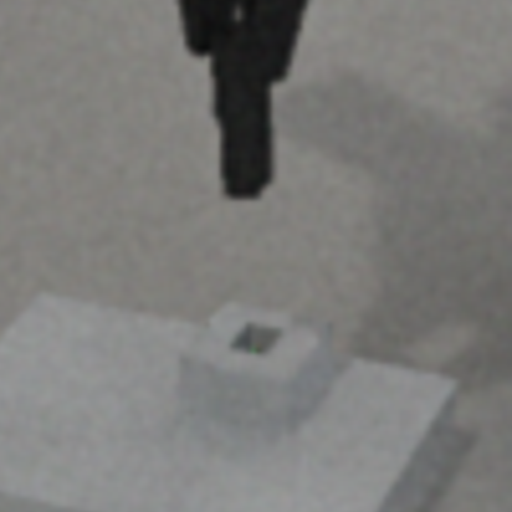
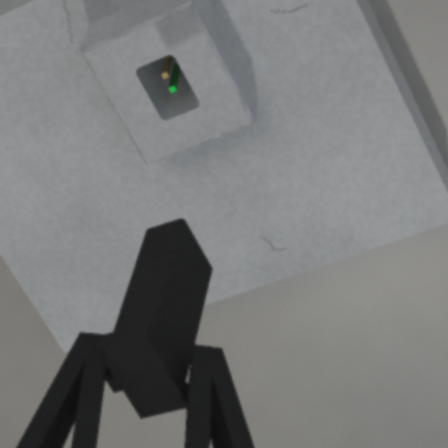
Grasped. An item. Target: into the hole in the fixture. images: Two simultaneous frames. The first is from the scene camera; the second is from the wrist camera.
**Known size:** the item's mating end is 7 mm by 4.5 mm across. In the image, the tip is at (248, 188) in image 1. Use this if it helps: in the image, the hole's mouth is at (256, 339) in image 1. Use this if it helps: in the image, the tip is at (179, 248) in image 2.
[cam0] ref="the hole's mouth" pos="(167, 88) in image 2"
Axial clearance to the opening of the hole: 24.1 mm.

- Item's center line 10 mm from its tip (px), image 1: (245, 111)
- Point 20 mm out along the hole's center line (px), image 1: (264, 195)
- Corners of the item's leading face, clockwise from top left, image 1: (240, 175), (275, 179), (256, 202), (221, 198)
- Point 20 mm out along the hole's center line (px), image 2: (151, 174)
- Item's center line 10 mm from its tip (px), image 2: (162, 309)
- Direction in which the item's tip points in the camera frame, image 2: [0.26, -0.50, 0.83]
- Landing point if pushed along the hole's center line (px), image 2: (195, 135)
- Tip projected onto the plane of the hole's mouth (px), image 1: (239, 363)
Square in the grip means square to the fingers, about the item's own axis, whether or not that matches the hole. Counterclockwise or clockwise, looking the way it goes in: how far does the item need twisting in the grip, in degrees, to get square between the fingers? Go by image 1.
clockwise, 32 degrees
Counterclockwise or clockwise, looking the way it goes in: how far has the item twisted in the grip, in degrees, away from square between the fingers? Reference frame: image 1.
counterclockwise, 32 degrees
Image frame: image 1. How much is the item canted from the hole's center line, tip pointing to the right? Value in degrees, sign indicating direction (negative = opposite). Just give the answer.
5
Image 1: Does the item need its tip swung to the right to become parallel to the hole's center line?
No
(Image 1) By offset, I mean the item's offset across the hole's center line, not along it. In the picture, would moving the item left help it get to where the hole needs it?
No
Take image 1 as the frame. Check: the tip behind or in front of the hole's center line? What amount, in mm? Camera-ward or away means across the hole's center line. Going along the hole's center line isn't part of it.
7 mm in front
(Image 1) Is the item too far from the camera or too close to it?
Too close to the camera, by 7 mm.
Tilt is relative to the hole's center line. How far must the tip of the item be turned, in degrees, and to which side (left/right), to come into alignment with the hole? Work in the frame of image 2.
5 degrees, left
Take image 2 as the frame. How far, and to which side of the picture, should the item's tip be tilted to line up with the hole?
5° to the left
